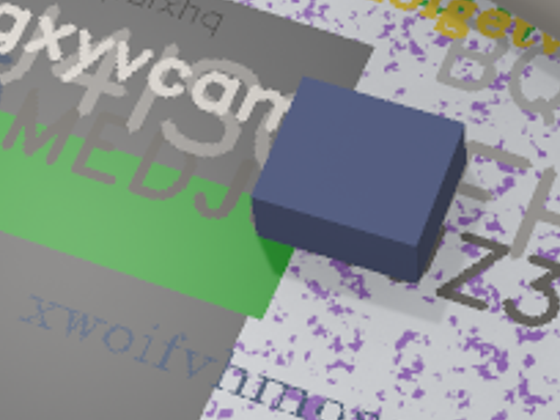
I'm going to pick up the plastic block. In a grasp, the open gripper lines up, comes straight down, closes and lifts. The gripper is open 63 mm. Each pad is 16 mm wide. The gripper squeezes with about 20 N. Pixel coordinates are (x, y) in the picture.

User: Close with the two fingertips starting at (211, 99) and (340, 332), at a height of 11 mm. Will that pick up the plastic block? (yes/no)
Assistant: no
